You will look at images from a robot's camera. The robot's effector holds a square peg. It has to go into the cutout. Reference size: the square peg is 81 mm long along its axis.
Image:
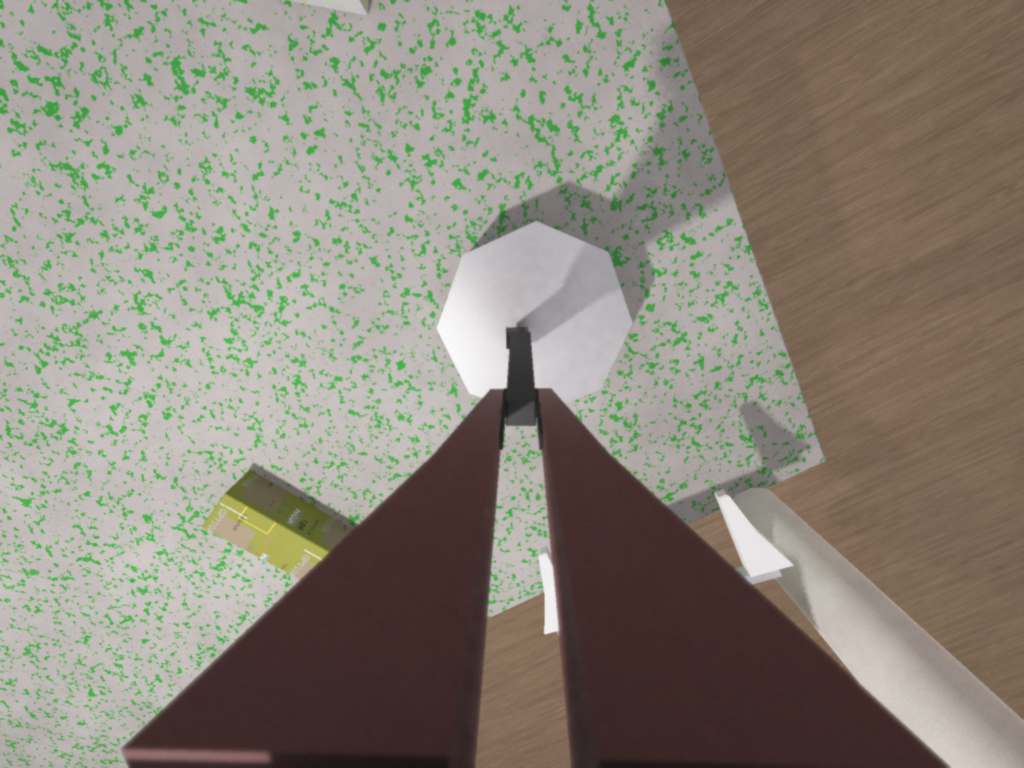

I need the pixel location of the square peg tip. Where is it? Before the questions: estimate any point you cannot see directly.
[520, 341]
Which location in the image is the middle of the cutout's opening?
[517, 338]
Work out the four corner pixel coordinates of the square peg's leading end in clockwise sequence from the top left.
[511, 332], [529, 332], [529, 349], [511, 349]
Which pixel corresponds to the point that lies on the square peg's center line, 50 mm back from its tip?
[520, 378]
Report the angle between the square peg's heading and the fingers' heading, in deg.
6 degrees
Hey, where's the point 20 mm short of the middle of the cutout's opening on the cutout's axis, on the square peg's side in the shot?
[519, 347]
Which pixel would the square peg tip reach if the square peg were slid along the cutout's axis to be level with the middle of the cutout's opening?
[519, 338]
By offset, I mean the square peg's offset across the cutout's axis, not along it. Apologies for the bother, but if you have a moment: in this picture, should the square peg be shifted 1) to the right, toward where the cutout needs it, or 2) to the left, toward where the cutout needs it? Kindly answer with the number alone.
2
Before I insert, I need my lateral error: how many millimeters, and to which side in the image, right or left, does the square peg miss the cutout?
1 mm, right
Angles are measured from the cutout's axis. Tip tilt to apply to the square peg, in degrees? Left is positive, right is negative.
+4°
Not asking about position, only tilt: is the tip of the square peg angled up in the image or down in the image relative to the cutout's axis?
up
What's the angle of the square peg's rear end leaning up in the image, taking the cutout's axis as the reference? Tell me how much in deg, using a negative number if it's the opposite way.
-5
